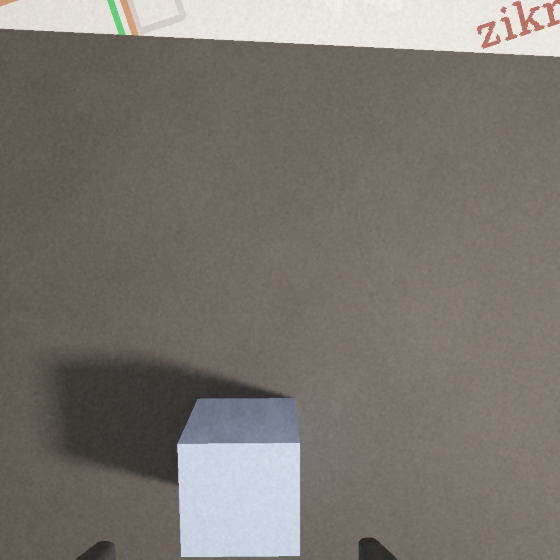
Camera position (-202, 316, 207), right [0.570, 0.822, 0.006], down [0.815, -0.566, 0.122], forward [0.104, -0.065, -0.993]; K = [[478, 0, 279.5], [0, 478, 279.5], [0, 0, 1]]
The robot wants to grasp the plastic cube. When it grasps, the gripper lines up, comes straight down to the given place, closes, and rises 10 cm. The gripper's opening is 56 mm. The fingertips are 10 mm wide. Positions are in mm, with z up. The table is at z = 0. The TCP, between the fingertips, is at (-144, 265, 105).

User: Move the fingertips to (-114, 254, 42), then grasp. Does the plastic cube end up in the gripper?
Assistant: No

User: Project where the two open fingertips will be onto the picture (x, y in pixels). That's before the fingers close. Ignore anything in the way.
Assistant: (198, 516) and (350, 514)
